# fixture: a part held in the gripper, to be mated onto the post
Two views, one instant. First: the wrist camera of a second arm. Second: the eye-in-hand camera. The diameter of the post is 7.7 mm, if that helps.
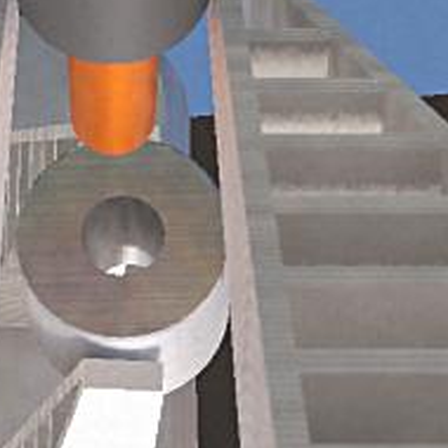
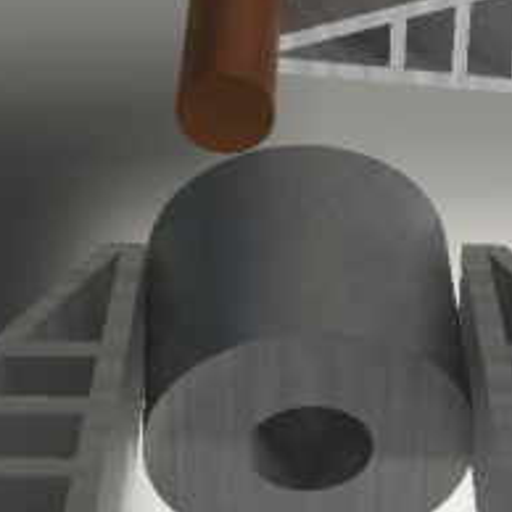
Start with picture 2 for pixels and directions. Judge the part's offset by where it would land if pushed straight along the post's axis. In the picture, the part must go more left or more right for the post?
More left
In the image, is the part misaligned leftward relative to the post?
No
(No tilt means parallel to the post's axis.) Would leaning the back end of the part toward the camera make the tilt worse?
No
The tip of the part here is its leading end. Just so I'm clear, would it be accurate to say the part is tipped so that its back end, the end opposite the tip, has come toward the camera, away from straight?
No
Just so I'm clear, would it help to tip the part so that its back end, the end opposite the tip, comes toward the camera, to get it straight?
Yes
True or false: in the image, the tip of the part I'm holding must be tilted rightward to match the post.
True
